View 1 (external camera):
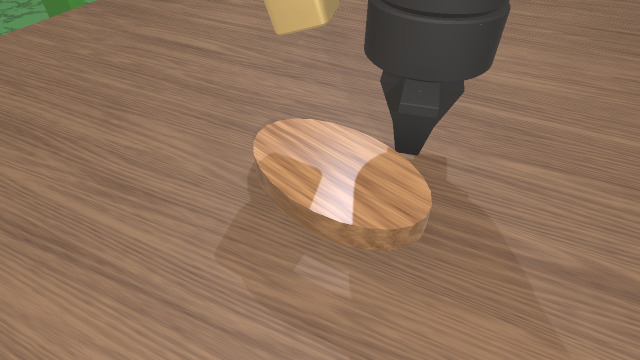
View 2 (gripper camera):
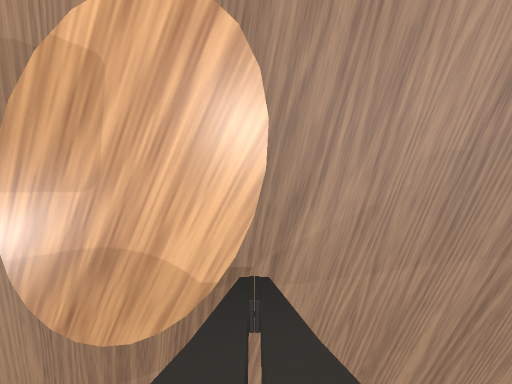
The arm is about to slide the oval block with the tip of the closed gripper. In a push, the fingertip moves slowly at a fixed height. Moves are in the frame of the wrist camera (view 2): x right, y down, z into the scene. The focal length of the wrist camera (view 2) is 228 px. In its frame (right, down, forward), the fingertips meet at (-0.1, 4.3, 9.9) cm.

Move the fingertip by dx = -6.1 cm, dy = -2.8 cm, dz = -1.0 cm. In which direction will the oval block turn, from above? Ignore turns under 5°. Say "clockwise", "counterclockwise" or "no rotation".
clockwise
